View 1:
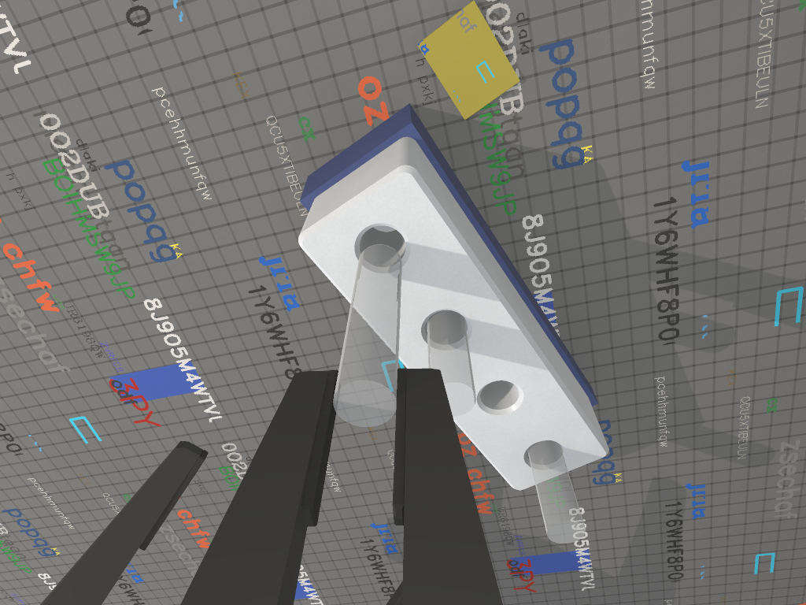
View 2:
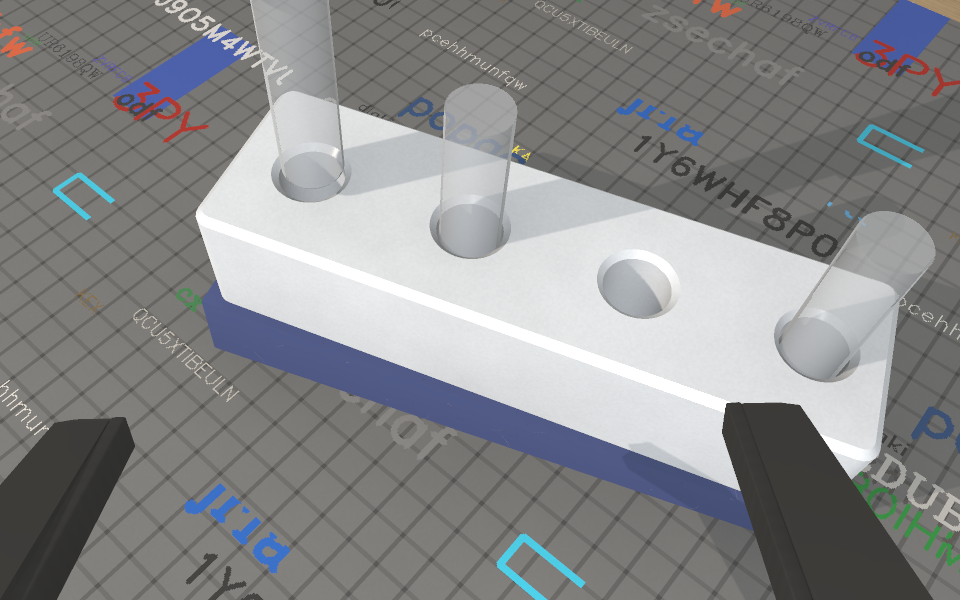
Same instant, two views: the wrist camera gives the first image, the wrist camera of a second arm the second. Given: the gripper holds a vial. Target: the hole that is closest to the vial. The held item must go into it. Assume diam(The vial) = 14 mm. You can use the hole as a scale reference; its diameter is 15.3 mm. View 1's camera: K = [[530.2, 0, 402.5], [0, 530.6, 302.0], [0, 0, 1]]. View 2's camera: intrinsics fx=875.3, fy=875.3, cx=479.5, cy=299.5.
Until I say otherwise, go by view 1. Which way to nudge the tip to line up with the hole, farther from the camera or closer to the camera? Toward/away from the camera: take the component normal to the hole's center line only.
Closer

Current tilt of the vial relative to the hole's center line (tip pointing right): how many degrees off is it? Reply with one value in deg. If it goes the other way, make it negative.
0
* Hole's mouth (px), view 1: (382, 249)
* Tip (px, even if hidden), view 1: (380, 262)
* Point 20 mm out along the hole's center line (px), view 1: (379, 279)
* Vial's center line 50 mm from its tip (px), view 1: (369, 360)
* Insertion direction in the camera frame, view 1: [0.02, -0.54, 0.84]
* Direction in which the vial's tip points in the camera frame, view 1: [0.02, -0.54, 0.84]
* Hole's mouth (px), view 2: (311, 171)
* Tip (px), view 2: (313, 167)
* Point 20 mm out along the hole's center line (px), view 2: (302, 108)
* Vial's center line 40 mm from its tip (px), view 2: (293, 23)
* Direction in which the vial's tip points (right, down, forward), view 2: [-0.06, 0.54, 0.84]
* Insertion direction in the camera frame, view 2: [-0.06, 0.54, 0.84]
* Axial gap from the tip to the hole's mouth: 4.3 mm
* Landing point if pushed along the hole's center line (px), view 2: (315, 180)
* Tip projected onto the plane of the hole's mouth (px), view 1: (381, 256)
